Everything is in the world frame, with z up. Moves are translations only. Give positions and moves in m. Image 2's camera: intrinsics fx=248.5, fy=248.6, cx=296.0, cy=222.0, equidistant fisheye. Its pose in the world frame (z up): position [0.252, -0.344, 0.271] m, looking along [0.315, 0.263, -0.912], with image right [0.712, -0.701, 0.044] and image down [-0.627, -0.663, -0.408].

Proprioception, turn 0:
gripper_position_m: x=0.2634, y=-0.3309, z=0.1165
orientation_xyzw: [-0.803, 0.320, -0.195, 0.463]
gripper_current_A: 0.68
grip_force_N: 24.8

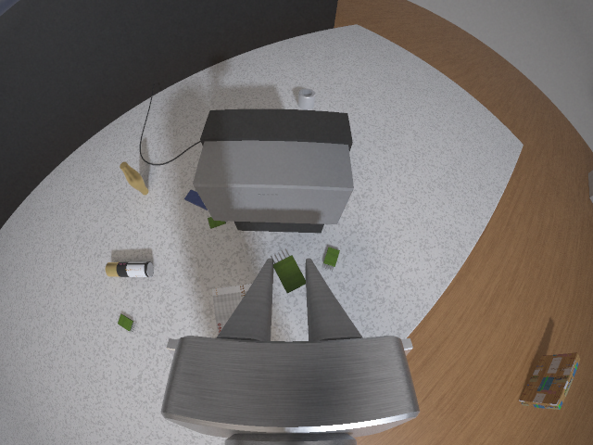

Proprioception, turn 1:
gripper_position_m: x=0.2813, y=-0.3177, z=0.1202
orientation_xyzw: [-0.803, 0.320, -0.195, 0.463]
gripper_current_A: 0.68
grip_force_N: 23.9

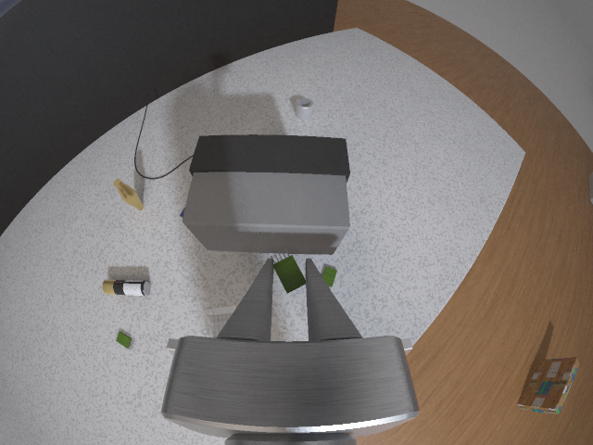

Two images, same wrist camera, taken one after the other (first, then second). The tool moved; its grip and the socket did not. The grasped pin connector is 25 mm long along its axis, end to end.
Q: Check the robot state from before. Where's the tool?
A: x=0.2813, y=-0.3177, z=0.1202

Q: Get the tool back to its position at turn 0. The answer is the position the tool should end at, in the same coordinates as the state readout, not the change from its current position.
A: x=0.2634, y=-0.3309, z=0.1165

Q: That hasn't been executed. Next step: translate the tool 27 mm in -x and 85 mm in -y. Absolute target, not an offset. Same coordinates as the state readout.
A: x=0.2543, y=-0.4027, z=0.1202
